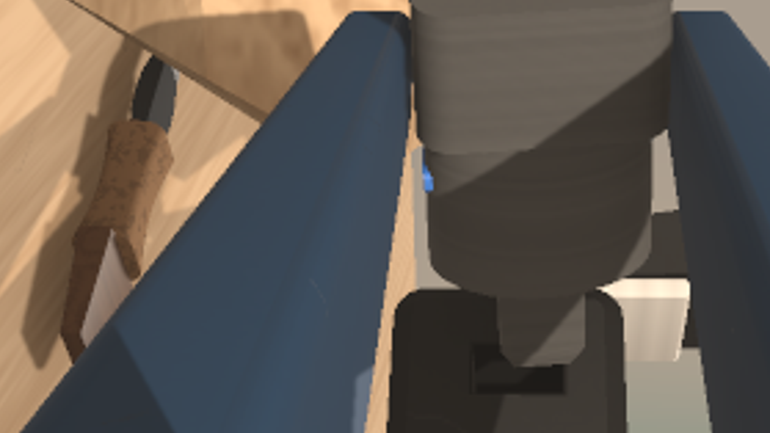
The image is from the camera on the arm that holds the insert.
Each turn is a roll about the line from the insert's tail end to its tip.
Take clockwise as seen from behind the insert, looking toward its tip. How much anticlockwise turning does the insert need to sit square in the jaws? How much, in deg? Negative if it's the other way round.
-5
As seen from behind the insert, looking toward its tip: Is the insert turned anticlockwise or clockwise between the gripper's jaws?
anticlockwise
